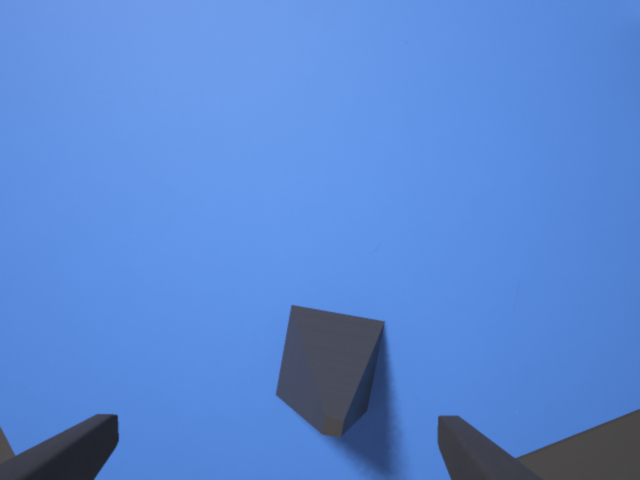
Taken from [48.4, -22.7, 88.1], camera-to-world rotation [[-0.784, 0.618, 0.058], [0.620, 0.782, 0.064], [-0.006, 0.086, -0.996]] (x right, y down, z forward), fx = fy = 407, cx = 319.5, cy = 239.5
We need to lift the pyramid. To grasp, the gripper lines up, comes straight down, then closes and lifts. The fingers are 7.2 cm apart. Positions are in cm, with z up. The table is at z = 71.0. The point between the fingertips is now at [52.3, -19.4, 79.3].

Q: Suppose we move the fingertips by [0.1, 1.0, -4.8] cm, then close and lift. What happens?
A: It's held firmly, and lifts cleanly.

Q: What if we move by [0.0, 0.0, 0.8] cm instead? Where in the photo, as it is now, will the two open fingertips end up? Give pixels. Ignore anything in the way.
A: [98, 450] and [448, 451]

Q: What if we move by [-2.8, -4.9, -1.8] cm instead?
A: [112, 184] and [389, 184]

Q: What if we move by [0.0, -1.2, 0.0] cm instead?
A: [83, 387] and [404, 388]

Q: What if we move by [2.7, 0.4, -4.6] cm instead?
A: [133, 409] and [343, 410]

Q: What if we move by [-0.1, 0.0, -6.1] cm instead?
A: [201, 338] and [392, 338]

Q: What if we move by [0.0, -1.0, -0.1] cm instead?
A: [91, 391] and [407, 392]

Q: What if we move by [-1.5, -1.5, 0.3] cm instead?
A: [115, 342] and [453, 343]

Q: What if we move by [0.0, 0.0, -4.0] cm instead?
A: [180, 361] and [402, 361]
